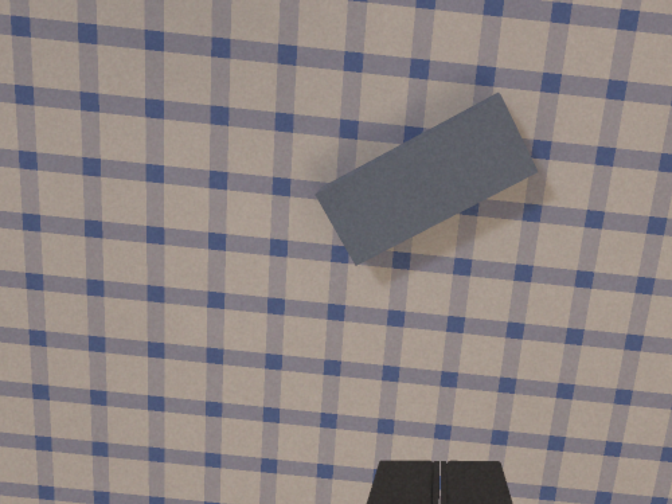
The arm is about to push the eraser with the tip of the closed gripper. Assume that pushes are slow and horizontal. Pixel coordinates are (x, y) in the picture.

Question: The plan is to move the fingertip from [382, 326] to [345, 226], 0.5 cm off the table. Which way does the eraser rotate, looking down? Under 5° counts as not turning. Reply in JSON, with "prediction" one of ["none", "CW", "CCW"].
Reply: {"prediction": "CW"}
